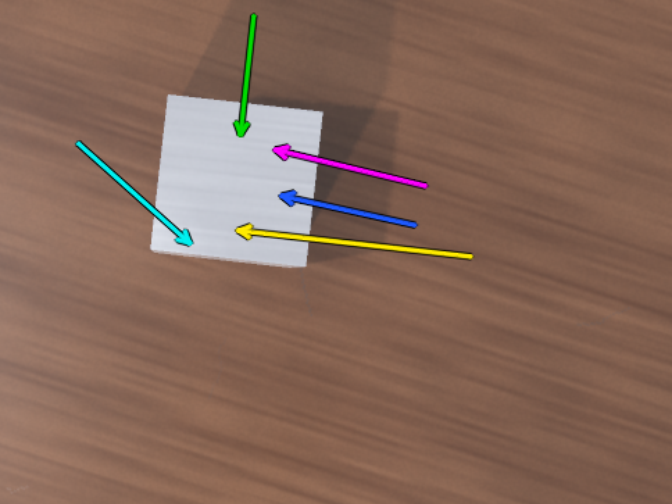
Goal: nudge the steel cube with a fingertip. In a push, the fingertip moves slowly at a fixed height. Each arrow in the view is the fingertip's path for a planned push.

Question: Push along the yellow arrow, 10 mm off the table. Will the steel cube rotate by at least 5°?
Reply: Yes.
